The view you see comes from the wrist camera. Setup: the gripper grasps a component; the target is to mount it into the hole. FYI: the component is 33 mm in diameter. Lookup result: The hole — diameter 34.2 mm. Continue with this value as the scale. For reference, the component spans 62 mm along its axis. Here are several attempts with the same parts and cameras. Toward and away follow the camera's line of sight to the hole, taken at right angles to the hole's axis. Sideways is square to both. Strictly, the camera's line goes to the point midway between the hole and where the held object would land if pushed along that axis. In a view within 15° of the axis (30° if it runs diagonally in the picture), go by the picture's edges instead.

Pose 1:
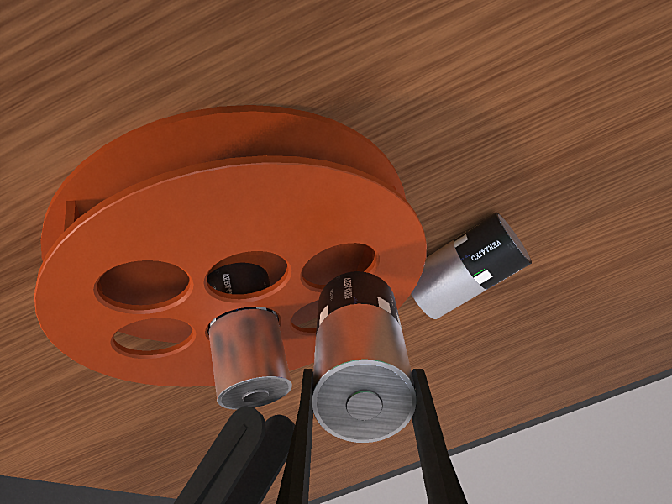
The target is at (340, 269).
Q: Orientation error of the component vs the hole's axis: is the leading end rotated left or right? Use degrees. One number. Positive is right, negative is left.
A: 7
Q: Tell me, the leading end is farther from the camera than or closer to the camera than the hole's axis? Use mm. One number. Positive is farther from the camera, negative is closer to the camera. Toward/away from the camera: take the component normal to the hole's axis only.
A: 2.9
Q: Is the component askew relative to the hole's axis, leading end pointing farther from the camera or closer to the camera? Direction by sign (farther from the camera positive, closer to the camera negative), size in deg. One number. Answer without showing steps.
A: 32
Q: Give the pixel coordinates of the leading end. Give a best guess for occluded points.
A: (356, 305)

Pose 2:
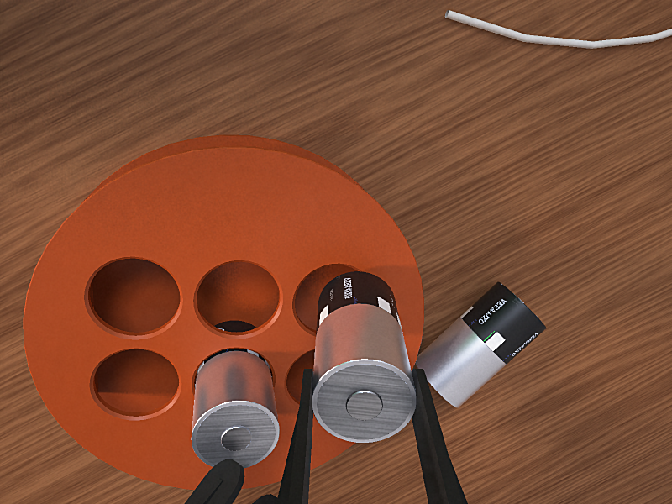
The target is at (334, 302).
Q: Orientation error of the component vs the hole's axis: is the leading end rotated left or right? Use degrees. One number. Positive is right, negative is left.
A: 12
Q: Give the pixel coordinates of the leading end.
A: (356, 305)

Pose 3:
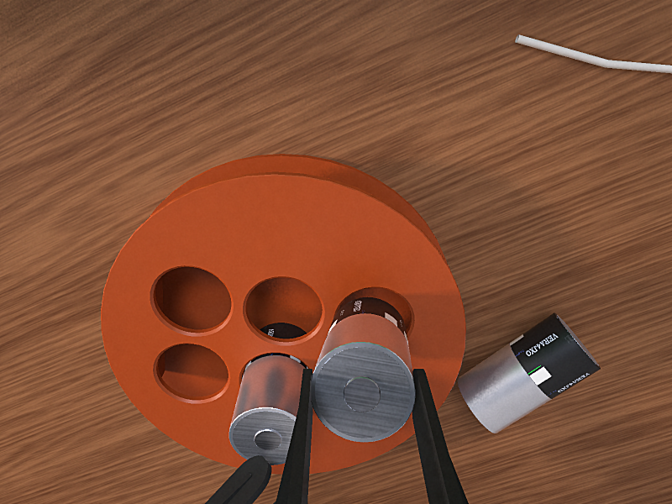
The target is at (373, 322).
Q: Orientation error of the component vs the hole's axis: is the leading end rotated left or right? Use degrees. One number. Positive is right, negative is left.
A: 3
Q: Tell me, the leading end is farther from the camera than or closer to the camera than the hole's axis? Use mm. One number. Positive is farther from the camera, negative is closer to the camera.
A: 0.2
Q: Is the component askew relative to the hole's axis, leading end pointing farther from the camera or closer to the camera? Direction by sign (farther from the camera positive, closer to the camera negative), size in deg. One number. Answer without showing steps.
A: 19
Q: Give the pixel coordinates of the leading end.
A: (368, 334)

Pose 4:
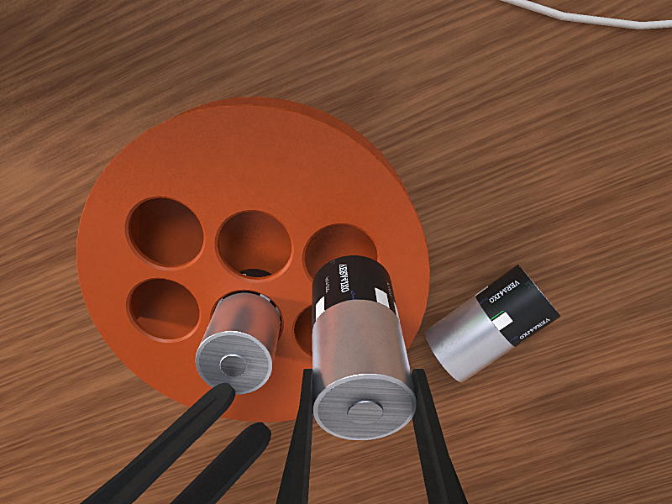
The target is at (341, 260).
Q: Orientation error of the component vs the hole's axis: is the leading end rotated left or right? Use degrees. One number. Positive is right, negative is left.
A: -2
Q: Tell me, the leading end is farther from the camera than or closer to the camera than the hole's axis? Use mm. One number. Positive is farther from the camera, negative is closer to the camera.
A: 0.4
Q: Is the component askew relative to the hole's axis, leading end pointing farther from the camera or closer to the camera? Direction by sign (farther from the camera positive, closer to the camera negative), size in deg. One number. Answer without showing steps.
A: -12
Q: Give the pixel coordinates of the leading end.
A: (351, 287)

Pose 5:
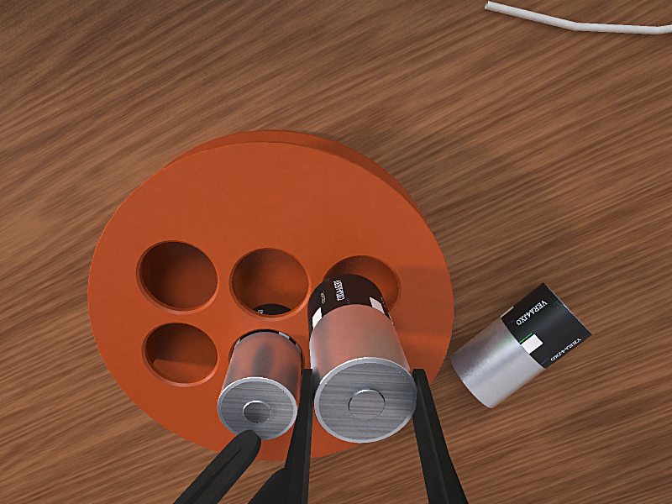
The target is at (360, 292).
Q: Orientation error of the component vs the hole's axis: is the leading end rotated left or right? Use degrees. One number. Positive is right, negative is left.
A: -4
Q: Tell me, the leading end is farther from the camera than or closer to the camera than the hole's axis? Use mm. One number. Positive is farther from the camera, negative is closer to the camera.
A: 0.7
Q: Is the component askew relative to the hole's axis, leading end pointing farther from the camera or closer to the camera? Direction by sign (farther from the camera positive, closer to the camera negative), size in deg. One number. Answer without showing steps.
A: 0
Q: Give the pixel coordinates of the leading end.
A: (345, 308)

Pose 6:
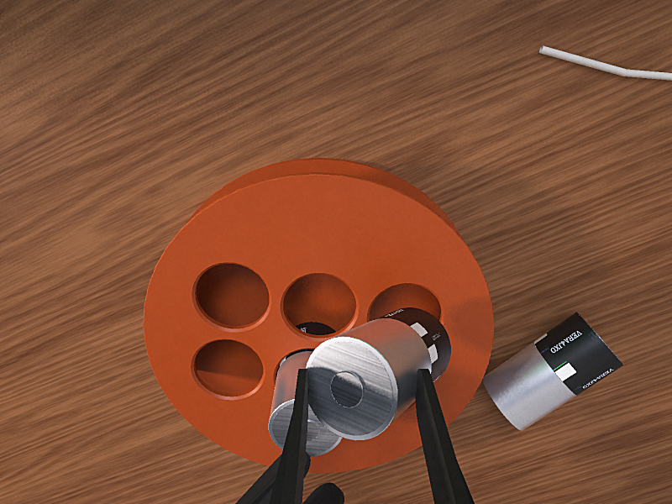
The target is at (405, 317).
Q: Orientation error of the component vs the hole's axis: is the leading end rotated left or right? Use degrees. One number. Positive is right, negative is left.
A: 22
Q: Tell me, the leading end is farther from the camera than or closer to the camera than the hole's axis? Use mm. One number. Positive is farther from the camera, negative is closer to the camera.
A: -0.2
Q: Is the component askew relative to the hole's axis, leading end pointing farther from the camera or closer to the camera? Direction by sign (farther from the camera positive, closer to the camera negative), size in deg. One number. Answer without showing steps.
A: 27
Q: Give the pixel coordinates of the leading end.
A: (412, 346)

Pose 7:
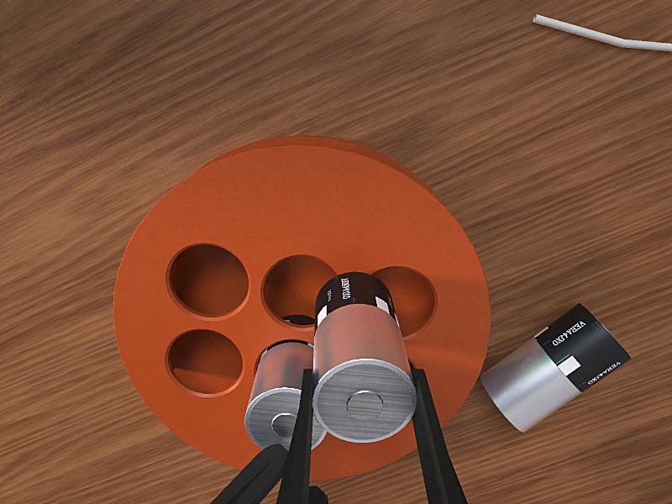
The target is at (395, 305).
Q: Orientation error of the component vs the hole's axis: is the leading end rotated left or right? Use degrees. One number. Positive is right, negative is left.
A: -1
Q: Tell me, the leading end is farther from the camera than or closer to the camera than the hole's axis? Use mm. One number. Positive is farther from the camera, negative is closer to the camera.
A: -4.3
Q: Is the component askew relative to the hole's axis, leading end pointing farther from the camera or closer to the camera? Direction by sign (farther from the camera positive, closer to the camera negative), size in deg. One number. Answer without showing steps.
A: -3
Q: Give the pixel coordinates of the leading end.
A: (353, 306)

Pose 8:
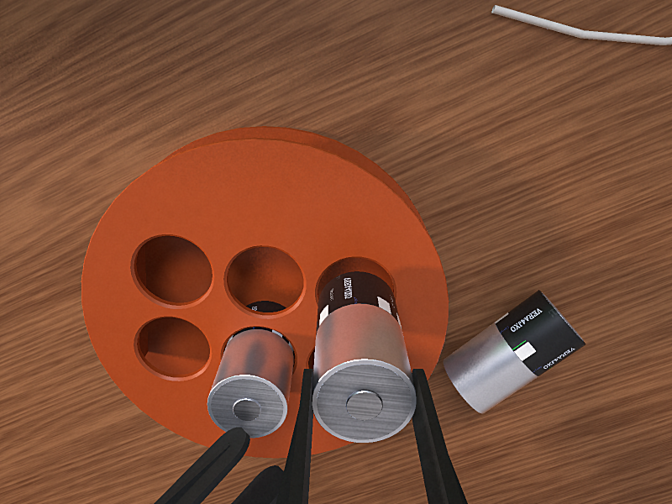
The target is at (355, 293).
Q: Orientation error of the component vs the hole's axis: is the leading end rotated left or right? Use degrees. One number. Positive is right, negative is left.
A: 0
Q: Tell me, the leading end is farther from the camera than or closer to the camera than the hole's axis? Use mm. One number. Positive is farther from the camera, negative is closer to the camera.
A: 0.0
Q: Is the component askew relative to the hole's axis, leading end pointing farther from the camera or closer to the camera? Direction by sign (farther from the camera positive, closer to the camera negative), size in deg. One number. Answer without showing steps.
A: 0
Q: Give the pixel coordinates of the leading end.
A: (356, 305)
